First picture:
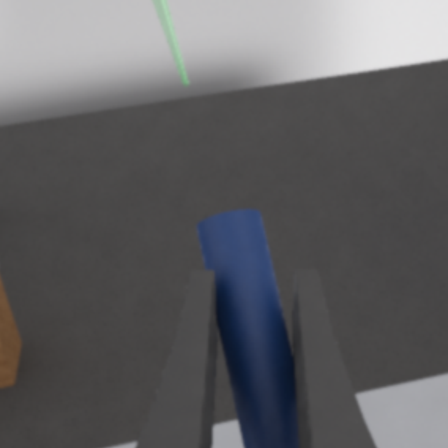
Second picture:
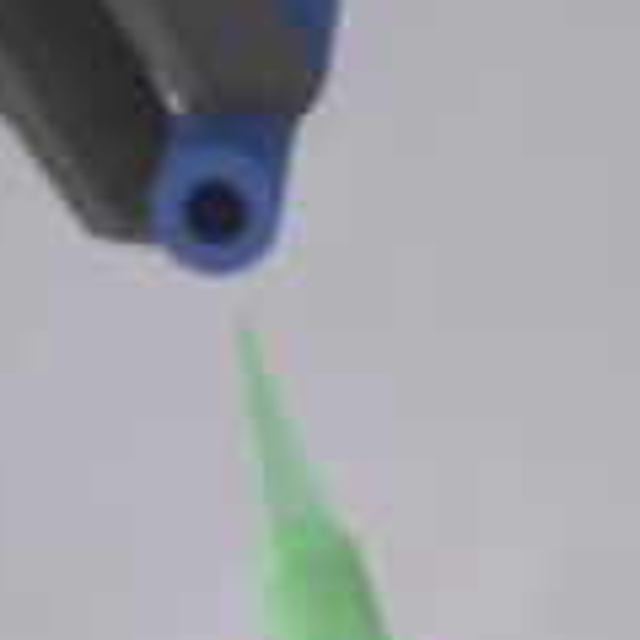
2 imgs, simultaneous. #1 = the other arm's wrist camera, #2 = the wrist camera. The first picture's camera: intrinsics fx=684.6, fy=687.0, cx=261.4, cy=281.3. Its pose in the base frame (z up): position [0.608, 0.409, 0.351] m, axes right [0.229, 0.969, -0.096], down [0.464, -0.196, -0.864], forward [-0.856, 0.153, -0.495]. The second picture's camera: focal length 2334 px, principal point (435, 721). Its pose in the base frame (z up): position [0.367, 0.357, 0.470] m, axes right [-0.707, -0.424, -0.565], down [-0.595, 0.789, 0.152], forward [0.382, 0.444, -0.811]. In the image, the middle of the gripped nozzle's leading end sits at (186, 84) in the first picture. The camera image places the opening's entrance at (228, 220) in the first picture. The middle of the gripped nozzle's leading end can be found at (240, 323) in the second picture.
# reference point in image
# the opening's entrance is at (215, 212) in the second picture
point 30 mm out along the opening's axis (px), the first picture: (195, 72)
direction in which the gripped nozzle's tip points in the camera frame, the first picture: [0.29, 0.91, -0.29]
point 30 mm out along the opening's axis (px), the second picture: (186, 325)
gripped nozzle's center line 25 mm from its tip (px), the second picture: (274, 443)
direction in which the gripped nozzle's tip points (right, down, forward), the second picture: [-0.17, -0.49, 0.85]
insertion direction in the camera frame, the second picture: [0.00, -0.49, 0.87]
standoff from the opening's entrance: 30 mm
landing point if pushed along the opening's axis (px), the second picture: (262, 212)
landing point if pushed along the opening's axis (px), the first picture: (217, 227)
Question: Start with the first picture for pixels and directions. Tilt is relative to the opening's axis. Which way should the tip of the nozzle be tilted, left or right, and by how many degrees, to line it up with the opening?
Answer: Left, 5 degrees
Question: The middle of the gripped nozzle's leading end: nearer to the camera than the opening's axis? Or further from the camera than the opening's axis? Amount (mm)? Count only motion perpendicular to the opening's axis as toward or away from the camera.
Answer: 4 mm further
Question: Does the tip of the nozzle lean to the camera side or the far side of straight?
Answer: It leans to the camera side, by 8°.
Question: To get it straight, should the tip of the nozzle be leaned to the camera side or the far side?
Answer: Lean it 8° to the far side.
